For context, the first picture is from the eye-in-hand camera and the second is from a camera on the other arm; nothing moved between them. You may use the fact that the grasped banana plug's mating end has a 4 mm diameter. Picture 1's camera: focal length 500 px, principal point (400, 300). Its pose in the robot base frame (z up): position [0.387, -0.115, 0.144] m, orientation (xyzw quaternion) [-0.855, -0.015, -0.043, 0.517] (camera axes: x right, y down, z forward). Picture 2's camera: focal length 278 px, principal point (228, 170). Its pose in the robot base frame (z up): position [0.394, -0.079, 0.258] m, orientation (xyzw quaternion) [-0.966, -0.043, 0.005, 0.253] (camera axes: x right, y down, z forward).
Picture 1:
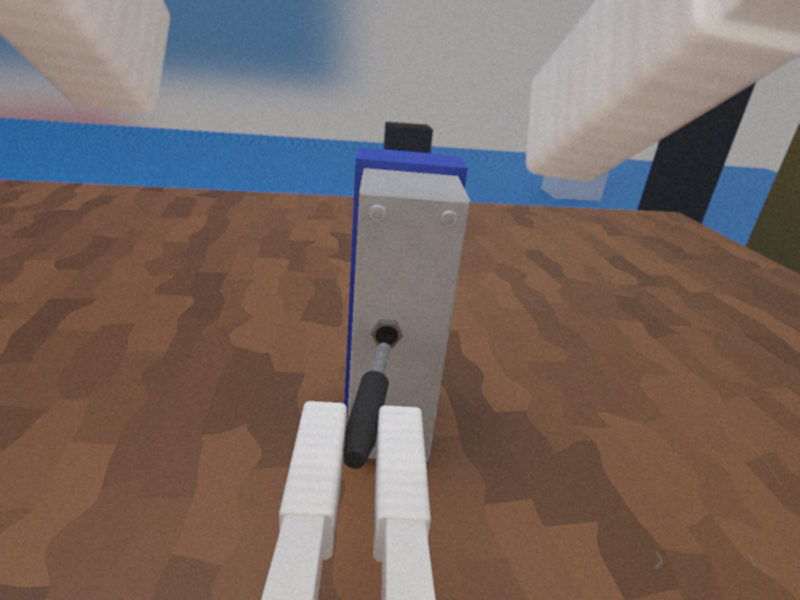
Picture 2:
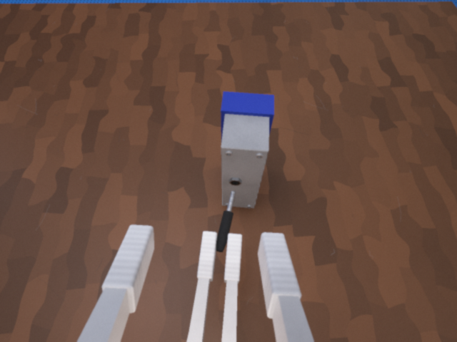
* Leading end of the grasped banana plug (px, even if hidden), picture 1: (384, 347)
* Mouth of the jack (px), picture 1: (386, 335)

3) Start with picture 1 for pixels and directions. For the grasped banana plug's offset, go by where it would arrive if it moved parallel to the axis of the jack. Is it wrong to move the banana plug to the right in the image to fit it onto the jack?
No

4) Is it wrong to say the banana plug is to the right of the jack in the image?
Yes

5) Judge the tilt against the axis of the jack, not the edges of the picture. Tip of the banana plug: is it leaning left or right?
Right.
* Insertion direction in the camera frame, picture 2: [0.09, -0.87, 0.49]
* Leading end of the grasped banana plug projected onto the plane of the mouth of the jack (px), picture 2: (234, 182)
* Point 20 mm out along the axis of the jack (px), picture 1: (386, 372)
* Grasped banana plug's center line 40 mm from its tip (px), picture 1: (360, 437)
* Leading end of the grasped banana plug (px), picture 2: (233, 191)

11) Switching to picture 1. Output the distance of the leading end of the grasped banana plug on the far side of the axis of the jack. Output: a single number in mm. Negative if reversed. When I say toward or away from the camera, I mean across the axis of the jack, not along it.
-1
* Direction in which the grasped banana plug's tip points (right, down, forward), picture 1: [0.11, -0.44, 0.89]
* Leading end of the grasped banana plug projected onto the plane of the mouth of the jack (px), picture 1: (384, 333)
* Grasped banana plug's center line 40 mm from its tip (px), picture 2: (221, 241)
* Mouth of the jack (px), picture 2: (235, 183)

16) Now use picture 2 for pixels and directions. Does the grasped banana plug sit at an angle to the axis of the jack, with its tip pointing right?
Yes

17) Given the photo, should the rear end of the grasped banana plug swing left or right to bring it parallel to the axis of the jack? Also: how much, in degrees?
Right, 8°

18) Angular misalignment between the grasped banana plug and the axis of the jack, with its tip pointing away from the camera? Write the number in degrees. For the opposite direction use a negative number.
0
